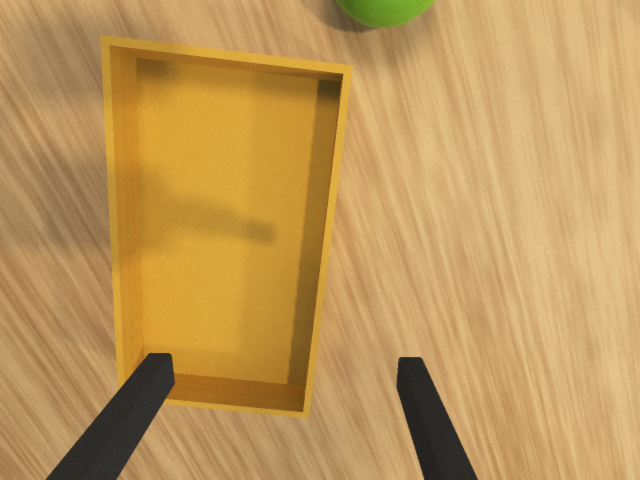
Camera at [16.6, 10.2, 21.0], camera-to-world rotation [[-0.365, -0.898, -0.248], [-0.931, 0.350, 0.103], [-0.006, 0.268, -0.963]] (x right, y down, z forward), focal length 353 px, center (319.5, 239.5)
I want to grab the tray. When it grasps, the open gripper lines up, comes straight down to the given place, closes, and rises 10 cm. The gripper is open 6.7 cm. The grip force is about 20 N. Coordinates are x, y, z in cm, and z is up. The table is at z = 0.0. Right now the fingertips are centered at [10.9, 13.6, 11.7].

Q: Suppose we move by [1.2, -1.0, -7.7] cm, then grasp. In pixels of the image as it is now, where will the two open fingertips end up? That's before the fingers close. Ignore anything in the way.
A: [244, 246] and [377, 248]

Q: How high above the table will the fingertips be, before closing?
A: 4.0 cm

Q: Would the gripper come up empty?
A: Yes

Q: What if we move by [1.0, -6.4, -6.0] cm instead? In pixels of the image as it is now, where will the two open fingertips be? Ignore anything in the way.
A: [347, 219] and [499, 221]

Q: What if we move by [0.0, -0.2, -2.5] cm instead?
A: [206, 324] and [387, 327]

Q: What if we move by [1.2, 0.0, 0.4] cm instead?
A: [149, 340] and [385, 344]

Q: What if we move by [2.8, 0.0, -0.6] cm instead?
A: [140, 276] and [362, 280]

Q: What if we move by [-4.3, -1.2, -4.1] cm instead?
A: [281, 380] and [433, 383]

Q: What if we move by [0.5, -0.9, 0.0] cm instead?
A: [194, 342] and [419, 346]
